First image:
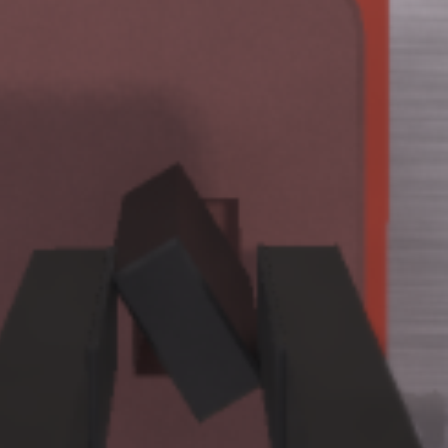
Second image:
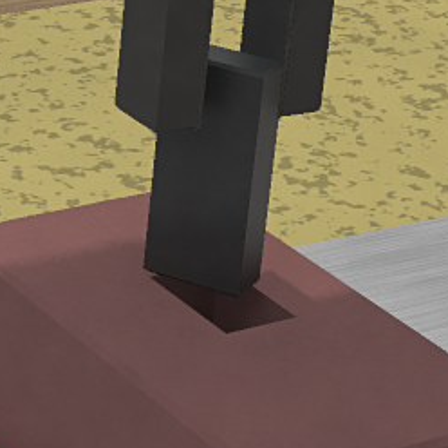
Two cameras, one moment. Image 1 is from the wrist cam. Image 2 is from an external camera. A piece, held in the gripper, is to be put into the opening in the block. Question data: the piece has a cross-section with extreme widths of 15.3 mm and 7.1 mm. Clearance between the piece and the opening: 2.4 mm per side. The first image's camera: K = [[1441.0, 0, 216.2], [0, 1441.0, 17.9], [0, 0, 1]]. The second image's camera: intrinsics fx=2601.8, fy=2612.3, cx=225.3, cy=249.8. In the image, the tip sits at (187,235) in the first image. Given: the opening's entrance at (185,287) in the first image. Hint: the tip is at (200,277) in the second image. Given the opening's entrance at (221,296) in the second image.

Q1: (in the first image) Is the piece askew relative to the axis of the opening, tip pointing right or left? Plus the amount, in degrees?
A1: Left, 2°
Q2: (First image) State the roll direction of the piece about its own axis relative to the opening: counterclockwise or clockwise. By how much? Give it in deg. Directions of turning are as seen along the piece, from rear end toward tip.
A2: Counterclockwise, 31°
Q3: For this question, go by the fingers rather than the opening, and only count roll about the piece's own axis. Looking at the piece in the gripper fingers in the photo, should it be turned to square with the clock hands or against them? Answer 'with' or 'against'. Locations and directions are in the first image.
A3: with
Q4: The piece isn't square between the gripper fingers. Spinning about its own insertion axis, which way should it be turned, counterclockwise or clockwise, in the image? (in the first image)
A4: clockwise
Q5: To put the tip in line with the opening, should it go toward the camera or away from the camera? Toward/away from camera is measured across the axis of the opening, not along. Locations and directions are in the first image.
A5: Away
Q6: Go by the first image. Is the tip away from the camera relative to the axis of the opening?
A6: No
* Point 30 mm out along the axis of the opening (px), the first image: (171,382)
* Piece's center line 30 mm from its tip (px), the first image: (188,319)
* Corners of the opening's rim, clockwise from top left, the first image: (130,198), (239,197), (240,376), (133,376)
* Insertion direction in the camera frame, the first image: [0.02, -0.10, 1.00]
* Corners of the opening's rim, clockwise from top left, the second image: (149,276), (218,261), (296,317), (226,333)
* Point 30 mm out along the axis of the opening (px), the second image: (236,99)
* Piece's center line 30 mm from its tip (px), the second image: (222,80)
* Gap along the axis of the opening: 0.4 mm
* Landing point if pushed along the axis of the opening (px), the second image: (200,280)
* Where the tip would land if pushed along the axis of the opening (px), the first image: (187,235)
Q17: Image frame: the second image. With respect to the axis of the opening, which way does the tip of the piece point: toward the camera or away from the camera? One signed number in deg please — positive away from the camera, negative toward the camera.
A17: -1
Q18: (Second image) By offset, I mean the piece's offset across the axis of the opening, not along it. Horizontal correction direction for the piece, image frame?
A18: right
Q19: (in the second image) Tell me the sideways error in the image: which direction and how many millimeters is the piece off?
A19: Left, 3.2 mm
